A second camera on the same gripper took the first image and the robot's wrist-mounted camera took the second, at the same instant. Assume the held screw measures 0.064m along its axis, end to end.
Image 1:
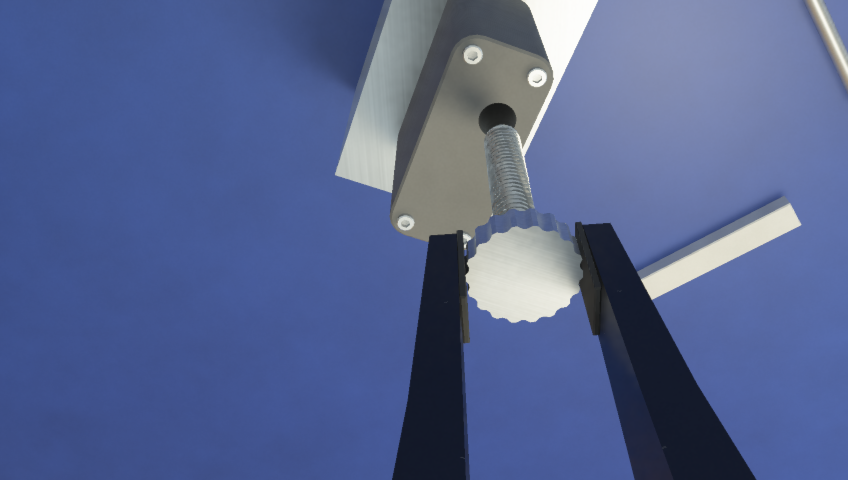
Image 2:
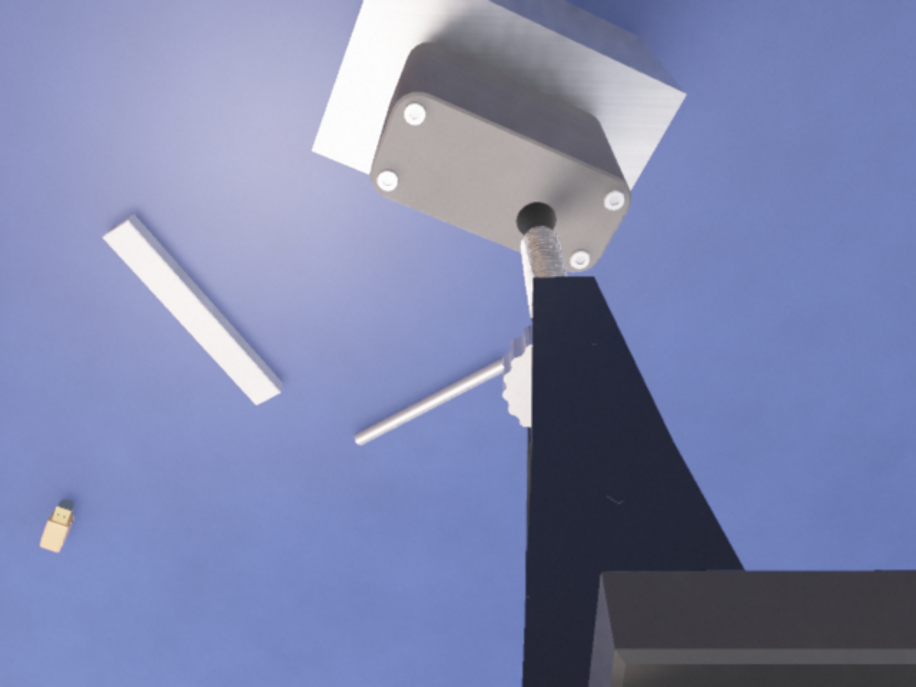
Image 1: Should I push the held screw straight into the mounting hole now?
Yes. It's lined up and straight, so push it straight in.
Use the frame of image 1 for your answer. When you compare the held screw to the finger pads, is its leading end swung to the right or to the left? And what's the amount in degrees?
0°
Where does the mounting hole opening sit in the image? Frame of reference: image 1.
(497, 120)
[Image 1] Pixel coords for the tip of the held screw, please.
(501, 140)
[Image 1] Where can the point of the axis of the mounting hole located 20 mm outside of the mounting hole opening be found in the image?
(502, 151)
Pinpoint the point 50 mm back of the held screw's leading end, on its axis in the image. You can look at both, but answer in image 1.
(517, 238)
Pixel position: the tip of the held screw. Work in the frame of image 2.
(540, 243)
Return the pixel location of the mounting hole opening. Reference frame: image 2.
(536, 220)
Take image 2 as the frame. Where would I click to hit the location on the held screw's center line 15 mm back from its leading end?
(544, 269)
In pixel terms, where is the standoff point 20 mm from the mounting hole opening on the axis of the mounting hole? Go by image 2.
(541, 253)
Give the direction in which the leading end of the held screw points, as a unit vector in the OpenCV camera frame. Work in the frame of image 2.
[0.01, -0.54, 0.84]
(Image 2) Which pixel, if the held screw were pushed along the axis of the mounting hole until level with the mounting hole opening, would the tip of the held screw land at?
(536, 221)
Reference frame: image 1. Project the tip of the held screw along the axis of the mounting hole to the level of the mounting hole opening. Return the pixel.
(498, 120)
